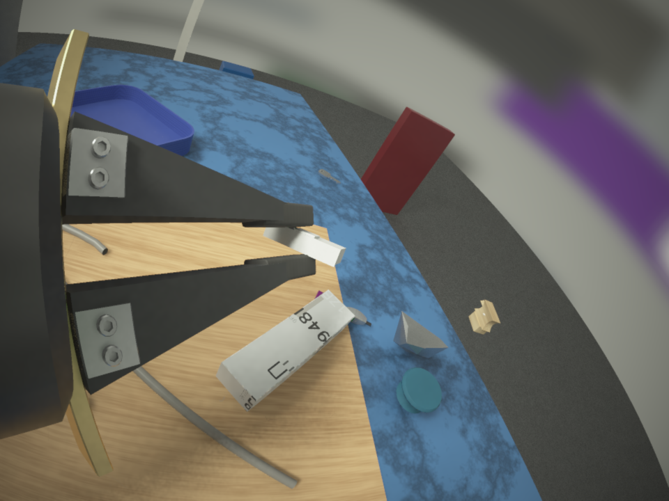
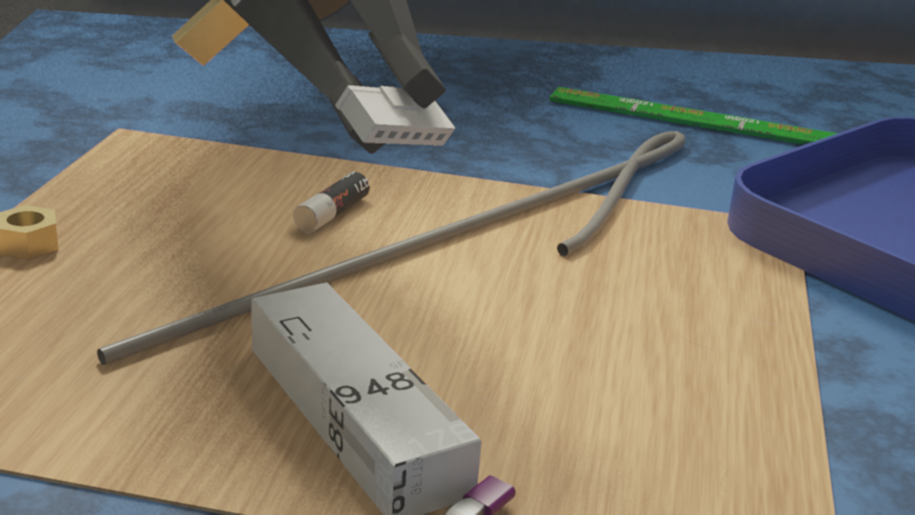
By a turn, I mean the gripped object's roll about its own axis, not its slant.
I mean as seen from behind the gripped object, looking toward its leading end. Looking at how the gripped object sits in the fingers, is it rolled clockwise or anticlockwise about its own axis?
clockwise
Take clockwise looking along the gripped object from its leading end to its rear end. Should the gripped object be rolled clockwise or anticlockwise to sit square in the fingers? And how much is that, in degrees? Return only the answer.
clockwise, 24.8°
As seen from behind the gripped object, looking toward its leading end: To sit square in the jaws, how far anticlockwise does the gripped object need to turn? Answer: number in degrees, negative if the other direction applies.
24.8
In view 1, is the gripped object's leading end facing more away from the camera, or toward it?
away
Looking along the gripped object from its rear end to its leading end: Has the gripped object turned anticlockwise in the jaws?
no
